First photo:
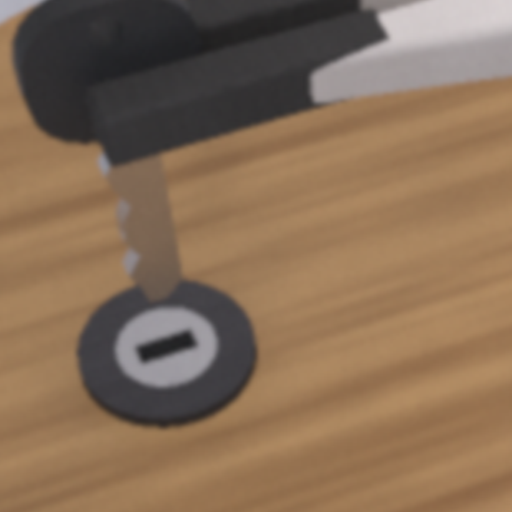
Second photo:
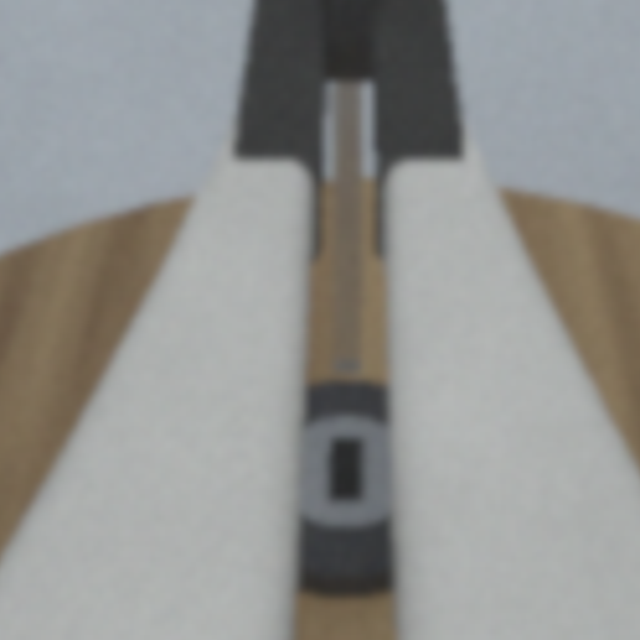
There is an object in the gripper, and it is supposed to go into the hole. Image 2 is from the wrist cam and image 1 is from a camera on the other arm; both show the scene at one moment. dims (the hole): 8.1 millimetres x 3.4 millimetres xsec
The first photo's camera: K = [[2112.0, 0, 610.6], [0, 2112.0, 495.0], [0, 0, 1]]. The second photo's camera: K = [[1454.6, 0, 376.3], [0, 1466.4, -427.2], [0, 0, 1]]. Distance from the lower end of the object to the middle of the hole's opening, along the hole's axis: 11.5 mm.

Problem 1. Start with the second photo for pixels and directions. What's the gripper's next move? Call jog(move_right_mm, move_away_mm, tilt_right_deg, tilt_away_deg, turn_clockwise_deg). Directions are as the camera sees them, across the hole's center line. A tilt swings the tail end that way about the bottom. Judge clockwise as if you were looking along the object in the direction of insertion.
jog(0.1, 0.0, 0, 0, 0)
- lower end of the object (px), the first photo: (155, 292)
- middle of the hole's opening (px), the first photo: (166, 346)
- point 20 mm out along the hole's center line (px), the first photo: (147, 249)
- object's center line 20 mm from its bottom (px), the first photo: (134, 188)
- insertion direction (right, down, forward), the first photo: [-0.05, 0.56, 0.83]
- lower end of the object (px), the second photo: (347, 362)
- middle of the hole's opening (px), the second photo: (346, 469)
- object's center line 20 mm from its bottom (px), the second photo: (348, 169)
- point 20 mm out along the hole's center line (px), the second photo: (348, 282)
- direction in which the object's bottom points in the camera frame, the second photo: [-0.01, 0.98, 0.18]
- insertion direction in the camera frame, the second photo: [-0.01, 0.98, 0.18]
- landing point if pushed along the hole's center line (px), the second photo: (345, 469)
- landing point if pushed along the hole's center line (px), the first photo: (166, 347)

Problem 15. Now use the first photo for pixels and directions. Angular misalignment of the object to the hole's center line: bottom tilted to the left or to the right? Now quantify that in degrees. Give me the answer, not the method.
0°

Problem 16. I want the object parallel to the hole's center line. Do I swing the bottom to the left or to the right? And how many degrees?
0°
